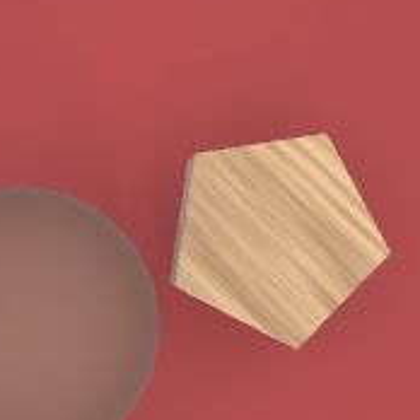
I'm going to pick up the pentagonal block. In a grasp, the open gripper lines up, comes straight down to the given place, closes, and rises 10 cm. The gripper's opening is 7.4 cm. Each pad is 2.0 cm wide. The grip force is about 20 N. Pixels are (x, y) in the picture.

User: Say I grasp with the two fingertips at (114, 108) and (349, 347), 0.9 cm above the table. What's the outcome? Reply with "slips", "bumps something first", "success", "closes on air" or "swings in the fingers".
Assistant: success
